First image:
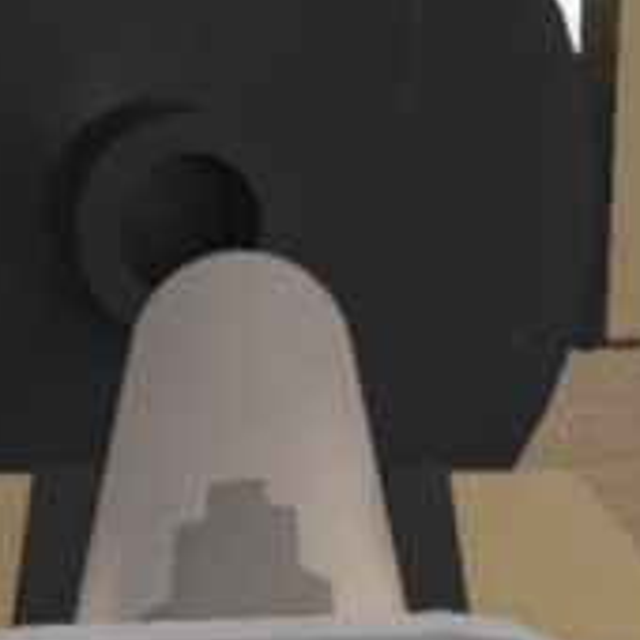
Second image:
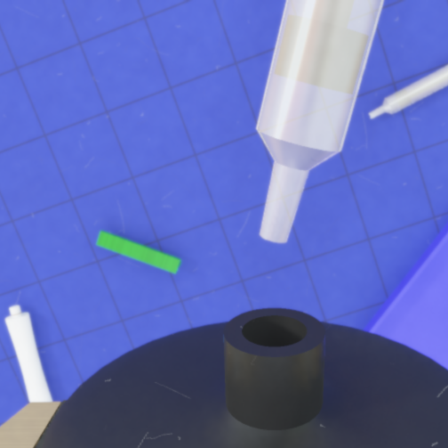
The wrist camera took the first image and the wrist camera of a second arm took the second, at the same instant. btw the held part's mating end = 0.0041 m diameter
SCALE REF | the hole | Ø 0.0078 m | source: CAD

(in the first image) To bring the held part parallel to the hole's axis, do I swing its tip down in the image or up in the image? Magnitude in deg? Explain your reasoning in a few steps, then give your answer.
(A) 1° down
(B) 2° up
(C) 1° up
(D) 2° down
Tip at [241, 309]
30 mm back along its center line: [241, 466]
If it were straight, that would be at [435, 425]
The difference has a component of 35.5 px down in the image
At about 27.16 px/mm, that's 35.5 / 27.16 = 1.3 mm
Its rear end leans asin(1.3 / 30) = 2° that way, so its tip points up in the image
Answer: D
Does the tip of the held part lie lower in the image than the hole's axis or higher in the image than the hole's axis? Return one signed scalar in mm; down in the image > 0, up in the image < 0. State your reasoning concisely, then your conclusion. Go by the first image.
Tip at [241, 309], hole at [190, 226]
Gap along the axis ≈ 10.7 mm
Pushed straight in, it lands at [191, 280]
Its miss has a component of 54.3 px down in the image
Scale that way ≈ 19.06 px/mm
Offset = 54.3 / 19.06 = 2.8 mm
Answer: 2.8
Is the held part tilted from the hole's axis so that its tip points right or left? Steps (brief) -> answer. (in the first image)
Tip at [241, 309]
30 mm back along its center line: [241, 466]
If it were straight, that would be at [435, 425]
The difference has a component of 188.1 px left
At about 25.93 px/mm, that's 188.1 / 25.93 = 7.3 mm
Its rear end leans asin(7.3 / 30) = 14° that way, so its tip points right
Answer: right
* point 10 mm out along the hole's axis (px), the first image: [235, 249]
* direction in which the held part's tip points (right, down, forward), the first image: [-0.02, -0.01, 1.00]
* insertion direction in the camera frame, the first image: [-0.26, 0.03, 0.97]
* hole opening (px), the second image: [274, 330]
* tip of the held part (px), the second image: [273, 237]
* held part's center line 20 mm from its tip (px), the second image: [318, 63]
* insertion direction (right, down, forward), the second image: [0.00, 0.93, 0.37]
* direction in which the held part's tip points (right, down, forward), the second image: [-0.24, 0.92, 0.31]
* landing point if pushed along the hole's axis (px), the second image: [273, 319]
